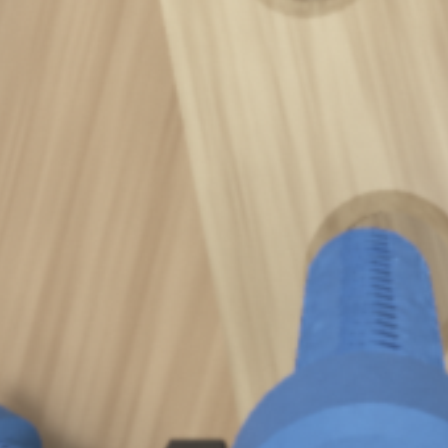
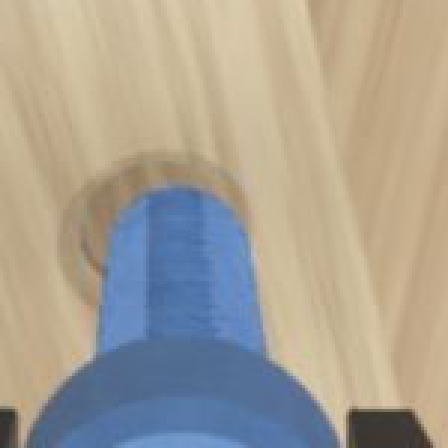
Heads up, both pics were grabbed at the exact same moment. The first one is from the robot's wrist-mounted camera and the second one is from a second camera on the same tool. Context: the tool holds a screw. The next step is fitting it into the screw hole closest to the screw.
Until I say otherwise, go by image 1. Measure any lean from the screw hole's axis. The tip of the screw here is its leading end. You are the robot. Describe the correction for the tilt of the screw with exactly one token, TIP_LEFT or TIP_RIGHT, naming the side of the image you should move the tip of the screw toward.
TIP_RIGHT
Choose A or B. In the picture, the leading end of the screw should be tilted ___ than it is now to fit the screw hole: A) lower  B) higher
A
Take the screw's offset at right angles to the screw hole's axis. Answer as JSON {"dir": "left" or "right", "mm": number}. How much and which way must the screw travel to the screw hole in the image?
{"dir": "right", "mm": 1}
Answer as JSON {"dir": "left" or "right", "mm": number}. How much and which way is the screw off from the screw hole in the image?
{"dir": "left", "mm": 1}
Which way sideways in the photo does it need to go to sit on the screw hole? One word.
right
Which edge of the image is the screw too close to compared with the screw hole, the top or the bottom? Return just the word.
bottom
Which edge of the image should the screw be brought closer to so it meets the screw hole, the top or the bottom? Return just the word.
top
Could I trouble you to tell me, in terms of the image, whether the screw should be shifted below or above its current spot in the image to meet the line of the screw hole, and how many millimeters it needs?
Above, 1 mm
